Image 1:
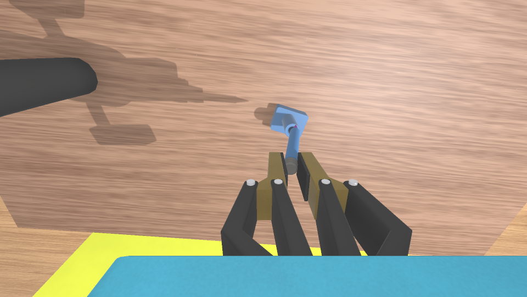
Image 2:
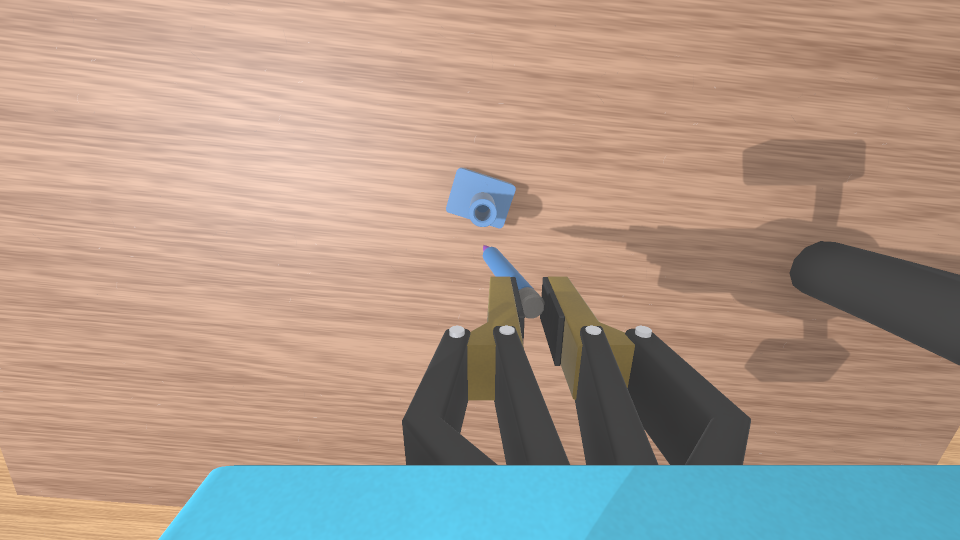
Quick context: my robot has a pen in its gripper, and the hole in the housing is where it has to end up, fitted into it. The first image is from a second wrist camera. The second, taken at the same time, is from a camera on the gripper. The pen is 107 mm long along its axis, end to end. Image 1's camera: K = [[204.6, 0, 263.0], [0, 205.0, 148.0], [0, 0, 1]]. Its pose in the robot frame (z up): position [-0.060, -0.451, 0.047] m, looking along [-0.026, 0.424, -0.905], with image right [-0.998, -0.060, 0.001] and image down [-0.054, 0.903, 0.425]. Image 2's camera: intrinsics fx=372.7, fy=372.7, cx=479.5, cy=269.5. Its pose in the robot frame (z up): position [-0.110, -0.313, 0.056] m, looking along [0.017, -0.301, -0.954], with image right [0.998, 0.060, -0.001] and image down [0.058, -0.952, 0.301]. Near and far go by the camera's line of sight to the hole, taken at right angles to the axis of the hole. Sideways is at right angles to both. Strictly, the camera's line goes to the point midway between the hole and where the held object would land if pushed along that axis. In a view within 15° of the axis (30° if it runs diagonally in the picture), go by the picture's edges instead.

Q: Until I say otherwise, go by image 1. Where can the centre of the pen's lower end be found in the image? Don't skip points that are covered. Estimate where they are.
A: [295, 125]
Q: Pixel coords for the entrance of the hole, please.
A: [292, 130]
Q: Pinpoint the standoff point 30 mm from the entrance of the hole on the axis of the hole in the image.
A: [295, 139]
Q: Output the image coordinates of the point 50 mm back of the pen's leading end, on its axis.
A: [293, 140]
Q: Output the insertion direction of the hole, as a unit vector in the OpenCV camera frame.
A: [0.00, -0.43, 0.91]
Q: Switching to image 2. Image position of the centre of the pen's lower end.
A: [483, 245]
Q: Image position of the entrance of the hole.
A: [482, 213]
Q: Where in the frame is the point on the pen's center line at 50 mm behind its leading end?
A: [500, 267]
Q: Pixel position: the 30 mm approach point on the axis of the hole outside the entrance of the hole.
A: [483, 220]
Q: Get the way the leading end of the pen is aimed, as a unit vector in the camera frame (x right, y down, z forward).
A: [-0.18, -0.30, 0.94]
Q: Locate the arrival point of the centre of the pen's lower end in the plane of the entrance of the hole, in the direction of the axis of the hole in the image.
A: [483, 236]
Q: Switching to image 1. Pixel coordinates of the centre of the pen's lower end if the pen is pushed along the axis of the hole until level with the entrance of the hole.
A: [292, 118]
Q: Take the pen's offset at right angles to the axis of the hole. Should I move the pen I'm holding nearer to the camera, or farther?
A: I should move it farther.
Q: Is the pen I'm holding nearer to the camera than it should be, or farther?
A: It's nearer than it should be.
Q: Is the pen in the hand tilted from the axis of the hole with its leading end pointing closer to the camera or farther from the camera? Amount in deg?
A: Farther, 5°
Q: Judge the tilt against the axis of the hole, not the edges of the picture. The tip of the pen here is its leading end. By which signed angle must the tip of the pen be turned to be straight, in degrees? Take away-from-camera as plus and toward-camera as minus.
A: -5°
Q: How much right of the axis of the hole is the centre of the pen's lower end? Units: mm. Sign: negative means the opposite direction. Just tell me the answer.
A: 6.9
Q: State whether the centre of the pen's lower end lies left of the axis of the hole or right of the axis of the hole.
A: Right
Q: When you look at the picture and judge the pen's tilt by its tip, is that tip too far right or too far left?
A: The tip is too far right.
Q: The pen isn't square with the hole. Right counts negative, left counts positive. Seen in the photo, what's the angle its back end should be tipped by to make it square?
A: -10°
